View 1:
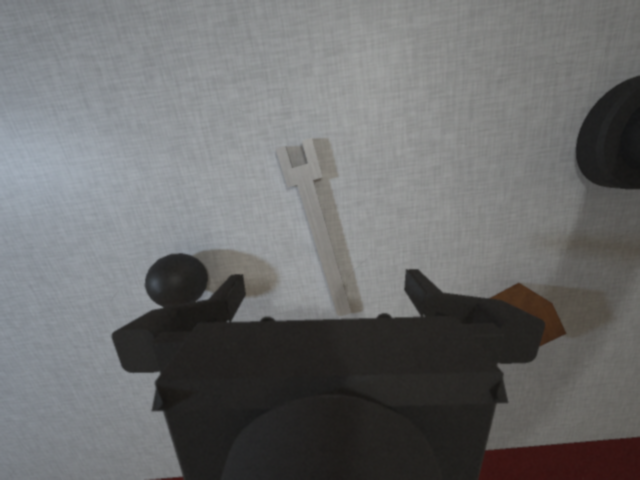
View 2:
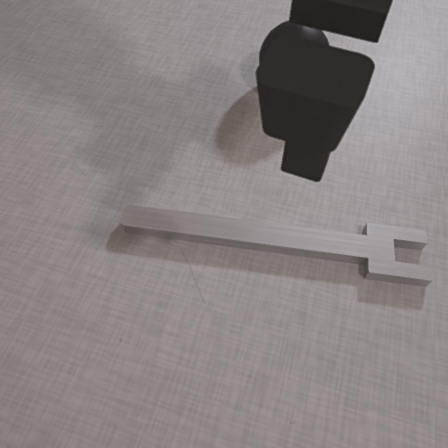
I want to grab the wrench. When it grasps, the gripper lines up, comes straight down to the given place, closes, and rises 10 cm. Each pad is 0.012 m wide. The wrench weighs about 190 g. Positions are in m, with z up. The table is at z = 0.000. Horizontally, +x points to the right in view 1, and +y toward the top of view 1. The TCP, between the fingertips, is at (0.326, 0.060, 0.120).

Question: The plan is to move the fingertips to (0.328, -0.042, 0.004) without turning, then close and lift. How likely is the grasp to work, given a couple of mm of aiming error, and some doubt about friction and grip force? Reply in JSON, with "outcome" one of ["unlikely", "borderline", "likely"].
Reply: {"outcome": "unlikely"}
